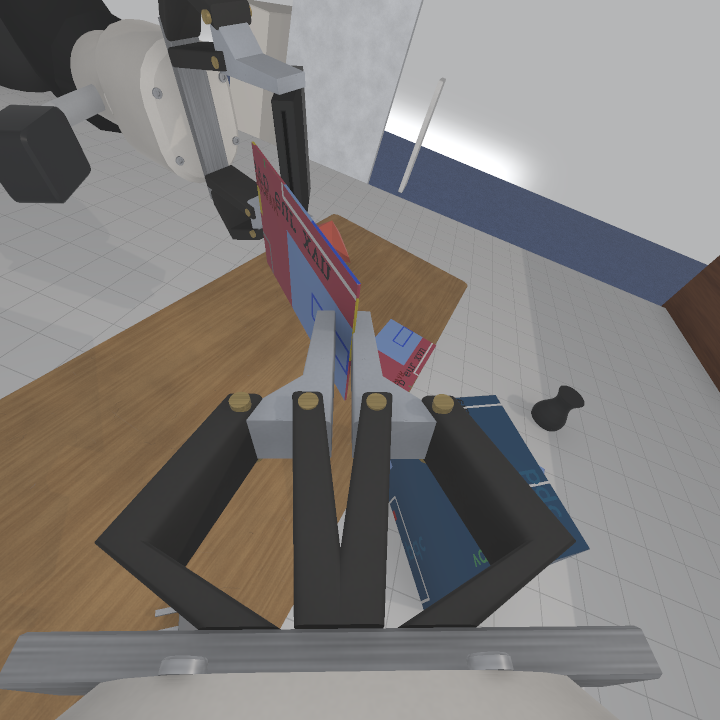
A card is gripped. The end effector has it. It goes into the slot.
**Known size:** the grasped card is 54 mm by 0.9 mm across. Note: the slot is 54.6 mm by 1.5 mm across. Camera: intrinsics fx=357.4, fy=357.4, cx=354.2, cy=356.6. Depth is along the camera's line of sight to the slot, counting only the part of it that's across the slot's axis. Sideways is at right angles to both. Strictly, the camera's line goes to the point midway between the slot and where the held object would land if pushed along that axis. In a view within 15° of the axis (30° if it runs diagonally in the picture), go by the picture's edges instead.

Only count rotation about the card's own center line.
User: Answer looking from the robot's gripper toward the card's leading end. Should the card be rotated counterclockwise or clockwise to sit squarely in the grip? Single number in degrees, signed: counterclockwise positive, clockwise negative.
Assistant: 3
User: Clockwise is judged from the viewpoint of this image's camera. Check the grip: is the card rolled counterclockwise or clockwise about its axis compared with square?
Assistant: clockwise
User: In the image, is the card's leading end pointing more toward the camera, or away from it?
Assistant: away
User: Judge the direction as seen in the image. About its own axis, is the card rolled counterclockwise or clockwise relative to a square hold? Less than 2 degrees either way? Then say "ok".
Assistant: clockwise
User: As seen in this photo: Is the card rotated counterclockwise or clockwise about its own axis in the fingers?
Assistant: clockwise
